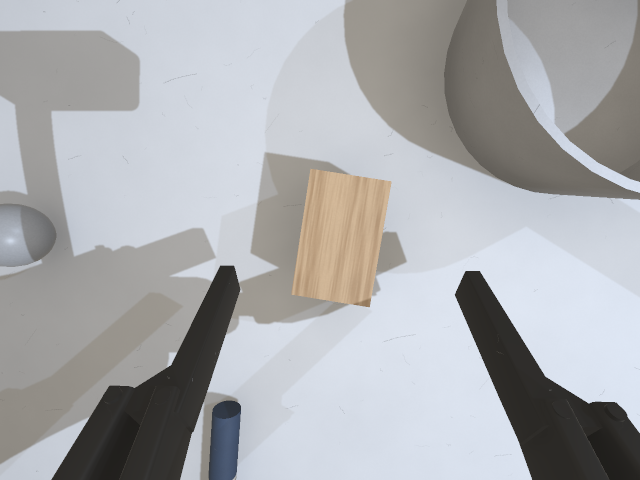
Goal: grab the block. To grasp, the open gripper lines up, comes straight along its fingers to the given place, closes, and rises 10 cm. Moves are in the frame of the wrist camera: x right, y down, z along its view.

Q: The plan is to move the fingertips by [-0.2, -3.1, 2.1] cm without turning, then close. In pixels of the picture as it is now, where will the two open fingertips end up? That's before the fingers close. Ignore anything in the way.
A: [245, 216] and [437, 219]

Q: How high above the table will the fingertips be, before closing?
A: 1.2 cm

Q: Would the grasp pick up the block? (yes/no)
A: yes

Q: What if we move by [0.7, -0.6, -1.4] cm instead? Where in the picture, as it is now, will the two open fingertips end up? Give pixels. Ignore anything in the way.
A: [244, 269] and [493, 275]

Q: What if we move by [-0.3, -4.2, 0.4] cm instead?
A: [233, 190] and [449, 194]

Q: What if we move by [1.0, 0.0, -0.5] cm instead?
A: [255, 279] and [485, 285]

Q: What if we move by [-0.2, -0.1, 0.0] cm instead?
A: [232, 275] and [454, 280]

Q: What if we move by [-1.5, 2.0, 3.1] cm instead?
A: [227, 305] and [407, 310]

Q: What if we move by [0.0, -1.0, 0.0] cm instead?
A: [237, 256] and [459, 261]
